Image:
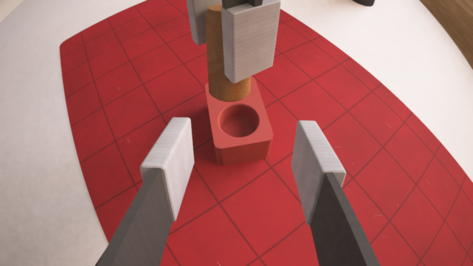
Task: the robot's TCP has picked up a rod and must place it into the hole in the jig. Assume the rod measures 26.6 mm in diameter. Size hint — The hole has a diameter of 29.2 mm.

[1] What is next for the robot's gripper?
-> Swing the rod's top 18° closer to the camera, pivoting on its bottom. Move the rod 6 mm right and 2 mm closer to the camera. Then push it straight in.
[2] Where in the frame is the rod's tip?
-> (229, 92)
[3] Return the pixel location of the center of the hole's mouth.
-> (238, 119)
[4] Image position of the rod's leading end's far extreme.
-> (229, 84)
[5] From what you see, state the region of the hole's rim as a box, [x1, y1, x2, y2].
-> [218, 104, 258, 136]
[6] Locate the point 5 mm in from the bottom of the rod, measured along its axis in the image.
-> (229, 85)
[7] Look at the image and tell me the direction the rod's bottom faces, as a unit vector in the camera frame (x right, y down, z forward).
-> [-0.01, 0.76, 0.65]
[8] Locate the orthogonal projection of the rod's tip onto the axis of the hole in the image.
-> (238, 94)
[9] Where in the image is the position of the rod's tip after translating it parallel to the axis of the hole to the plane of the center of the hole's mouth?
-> (230, 117)
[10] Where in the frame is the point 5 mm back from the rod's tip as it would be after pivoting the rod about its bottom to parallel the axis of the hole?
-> (229, 87)
